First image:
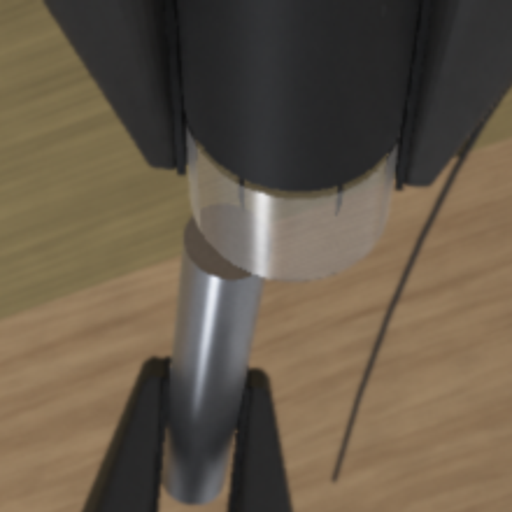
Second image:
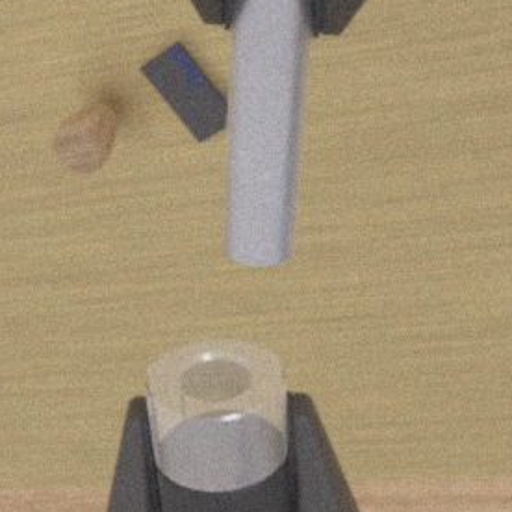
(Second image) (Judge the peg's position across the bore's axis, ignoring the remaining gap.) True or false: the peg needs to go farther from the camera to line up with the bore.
False
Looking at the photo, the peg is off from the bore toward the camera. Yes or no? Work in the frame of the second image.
No
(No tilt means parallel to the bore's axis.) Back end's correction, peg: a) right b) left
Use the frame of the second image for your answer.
b
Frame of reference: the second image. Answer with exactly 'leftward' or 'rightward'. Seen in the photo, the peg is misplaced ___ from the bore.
rightward
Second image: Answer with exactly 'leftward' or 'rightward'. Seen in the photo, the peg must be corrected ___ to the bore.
leftward
